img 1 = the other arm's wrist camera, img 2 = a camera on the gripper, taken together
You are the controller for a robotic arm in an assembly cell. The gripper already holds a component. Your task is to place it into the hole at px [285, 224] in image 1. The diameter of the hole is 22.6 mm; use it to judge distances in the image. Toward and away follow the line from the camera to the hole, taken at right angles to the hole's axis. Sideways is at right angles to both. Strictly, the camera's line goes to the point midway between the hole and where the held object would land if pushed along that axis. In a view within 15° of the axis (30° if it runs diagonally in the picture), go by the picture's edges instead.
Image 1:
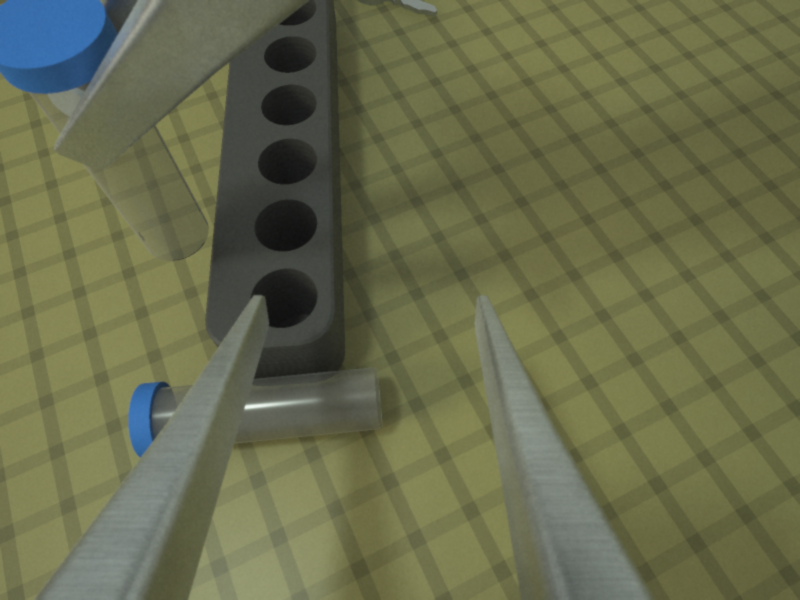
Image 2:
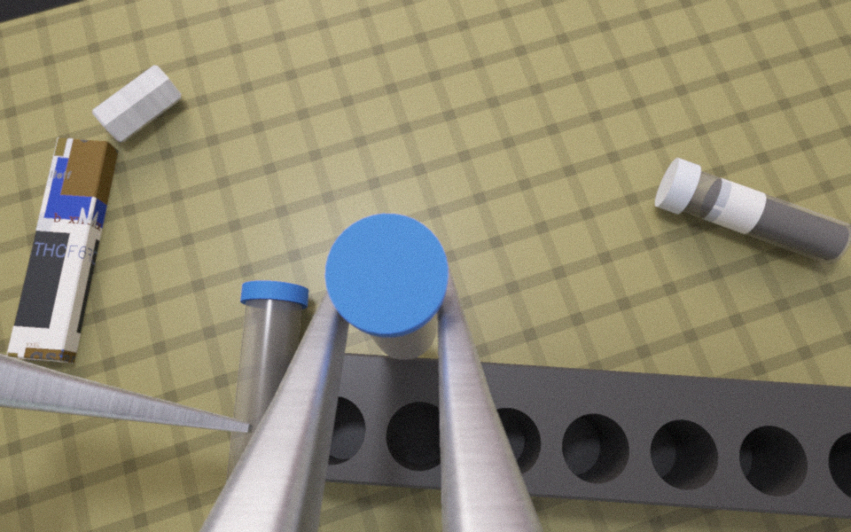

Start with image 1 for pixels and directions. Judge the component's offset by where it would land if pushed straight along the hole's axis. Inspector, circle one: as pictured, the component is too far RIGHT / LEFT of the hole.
Left
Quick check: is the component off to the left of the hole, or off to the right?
It's off to the left.
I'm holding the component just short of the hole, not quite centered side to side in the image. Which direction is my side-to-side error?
Leftward.
